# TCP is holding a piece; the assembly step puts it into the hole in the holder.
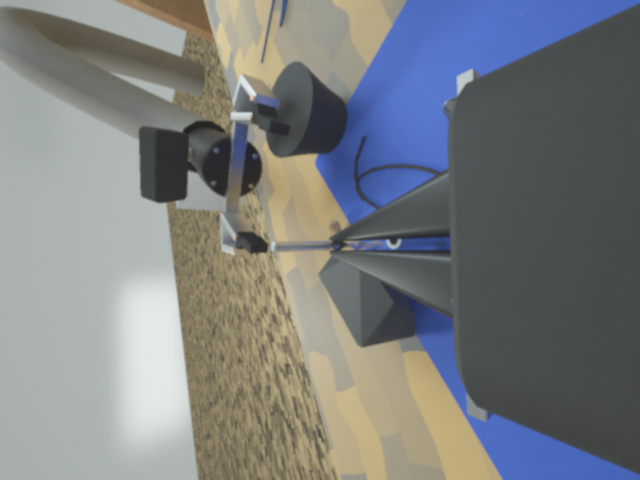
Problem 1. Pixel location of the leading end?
(382, 244)
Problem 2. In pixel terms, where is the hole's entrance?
(393, 240)
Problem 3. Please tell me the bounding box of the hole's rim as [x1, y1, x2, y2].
[389, 235, 397, 245]
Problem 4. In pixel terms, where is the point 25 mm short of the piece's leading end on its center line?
(349, 245)
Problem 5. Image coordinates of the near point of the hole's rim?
(397, 240)
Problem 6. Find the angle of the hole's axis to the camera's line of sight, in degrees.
37.0
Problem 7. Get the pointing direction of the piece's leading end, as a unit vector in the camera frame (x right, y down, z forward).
[0.86, 0.00, 0.51]
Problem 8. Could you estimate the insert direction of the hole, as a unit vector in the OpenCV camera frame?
[0.79, 0.00, 0.62]
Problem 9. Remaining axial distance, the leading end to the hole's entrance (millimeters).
6.8 mm
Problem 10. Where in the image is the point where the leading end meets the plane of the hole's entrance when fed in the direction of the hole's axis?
(389, 244)
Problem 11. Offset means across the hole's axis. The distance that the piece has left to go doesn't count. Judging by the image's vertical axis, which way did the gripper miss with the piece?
Down
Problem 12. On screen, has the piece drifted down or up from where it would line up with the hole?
Down
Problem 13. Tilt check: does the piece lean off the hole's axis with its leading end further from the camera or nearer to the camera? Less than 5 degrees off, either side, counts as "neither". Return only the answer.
Nearer
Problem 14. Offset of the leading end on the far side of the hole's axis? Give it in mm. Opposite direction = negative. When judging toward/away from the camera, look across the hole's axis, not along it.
2.7
